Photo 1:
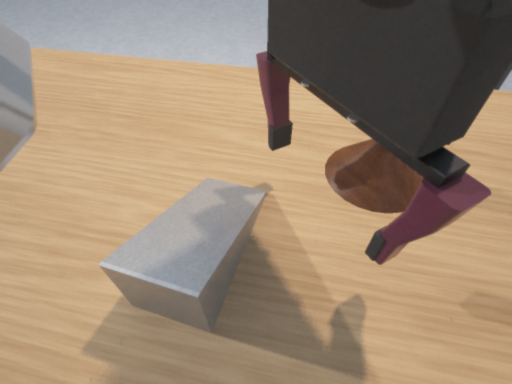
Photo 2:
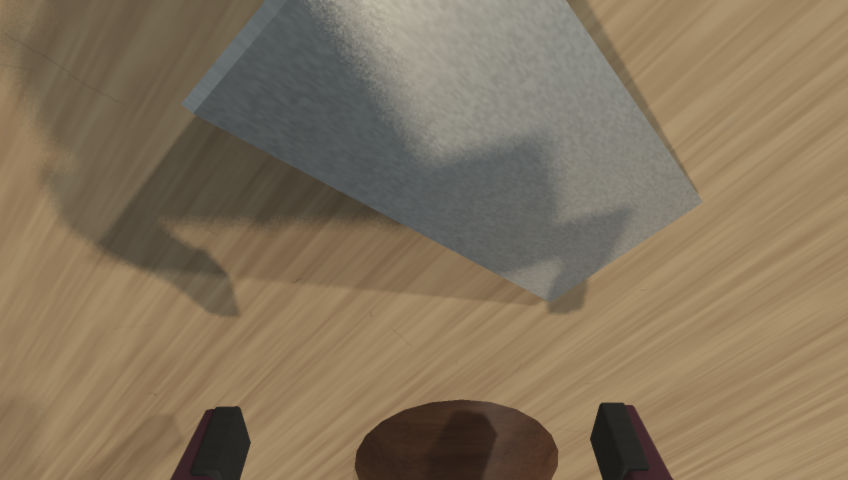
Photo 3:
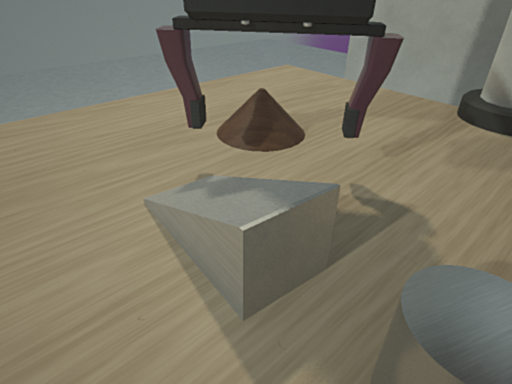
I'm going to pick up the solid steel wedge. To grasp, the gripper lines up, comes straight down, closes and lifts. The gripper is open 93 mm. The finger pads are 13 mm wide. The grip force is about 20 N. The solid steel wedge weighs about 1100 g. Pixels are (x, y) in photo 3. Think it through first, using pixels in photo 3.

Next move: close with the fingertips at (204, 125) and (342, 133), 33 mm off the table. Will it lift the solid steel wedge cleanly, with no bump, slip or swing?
Way in: clear.
Between the pads: nothing. They close 60 mm to the side of it.
Answer: No.
